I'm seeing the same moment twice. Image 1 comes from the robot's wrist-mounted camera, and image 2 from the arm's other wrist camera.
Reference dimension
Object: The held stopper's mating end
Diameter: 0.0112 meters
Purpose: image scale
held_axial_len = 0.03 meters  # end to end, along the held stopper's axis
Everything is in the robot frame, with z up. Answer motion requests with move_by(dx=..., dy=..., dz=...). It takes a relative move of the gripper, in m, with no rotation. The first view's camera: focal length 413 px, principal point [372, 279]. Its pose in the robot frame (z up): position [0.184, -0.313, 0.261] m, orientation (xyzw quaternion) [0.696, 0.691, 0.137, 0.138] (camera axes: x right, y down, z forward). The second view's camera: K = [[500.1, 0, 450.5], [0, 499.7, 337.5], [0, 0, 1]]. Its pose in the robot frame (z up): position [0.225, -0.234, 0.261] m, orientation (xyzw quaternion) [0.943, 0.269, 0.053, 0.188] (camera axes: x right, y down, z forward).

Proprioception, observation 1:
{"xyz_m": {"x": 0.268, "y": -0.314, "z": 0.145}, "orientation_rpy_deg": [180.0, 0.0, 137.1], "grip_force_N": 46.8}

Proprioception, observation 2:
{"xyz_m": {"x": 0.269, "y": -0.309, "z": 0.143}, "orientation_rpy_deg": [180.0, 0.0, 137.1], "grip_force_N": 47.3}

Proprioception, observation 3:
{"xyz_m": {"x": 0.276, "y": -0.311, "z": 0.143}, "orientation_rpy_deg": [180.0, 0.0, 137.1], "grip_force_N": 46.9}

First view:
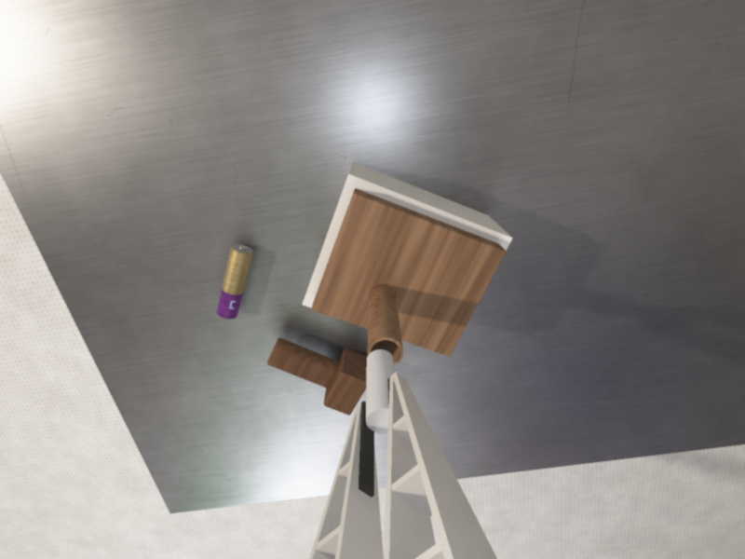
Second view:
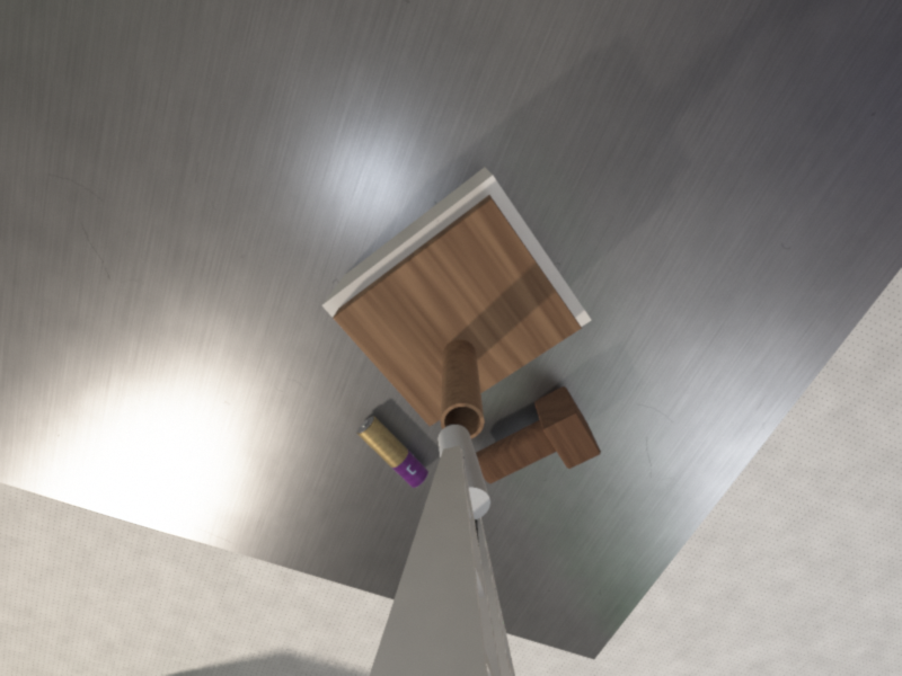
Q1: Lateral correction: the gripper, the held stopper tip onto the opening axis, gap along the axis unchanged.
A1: move_by(dx=0.002, dy=0.002, dz=0.000)

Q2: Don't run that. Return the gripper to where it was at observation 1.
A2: move_by(dx=-0.008, dy=-0.003, dz=0.002)

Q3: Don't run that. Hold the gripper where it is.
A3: move_by(dx=0.000, dy=0.000, dz=0.000)
